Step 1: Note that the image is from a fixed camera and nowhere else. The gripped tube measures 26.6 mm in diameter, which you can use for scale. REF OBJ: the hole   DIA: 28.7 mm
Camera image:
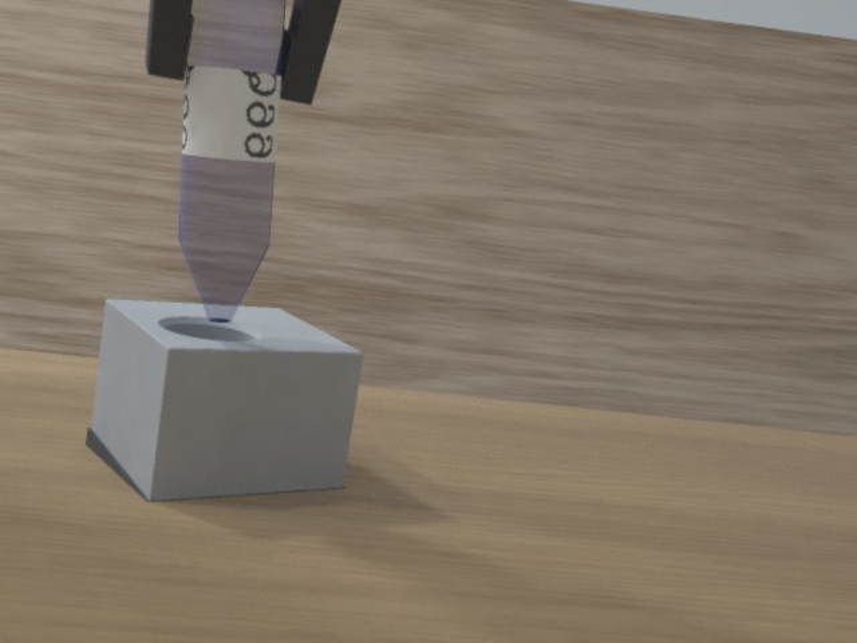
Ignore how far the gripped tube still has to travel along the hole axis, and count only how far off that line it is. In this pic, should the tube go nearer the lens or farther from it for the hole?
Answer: Farther

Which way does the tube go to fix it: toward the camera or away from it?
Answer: Away from the camera, 13 mm.

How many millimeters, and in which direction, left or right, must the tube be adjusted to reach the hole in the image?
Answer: 2 mm, left

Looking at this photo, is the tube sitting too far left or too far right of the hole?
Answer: It's sitting too far right.

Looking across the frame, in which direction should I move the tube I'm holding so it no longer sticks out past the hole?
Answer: To the left.

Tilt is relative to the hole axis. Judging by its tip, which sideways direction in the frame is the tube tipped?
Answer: Right
